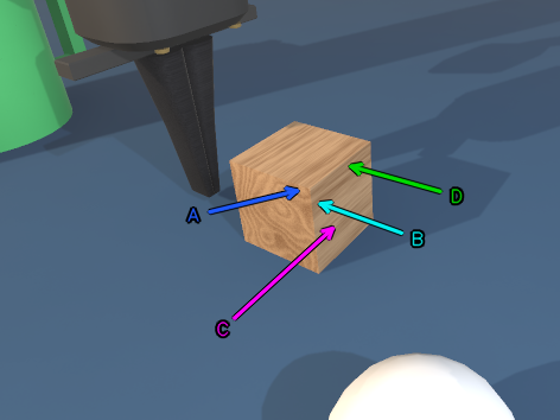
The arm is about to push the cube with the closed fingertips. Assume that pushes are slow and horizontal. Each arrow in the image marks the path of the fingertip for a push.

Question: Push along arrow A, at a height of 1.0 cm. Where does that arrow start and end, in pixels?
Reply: From [209, 211] to [296, 190]

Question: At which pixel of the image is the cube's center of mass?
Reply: [306, 192]

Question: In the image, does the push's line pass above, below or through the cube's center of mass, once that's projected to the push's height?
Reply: Above it

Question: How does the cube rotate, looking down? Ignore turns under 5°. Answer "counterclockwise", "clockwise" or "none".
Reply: clockwise
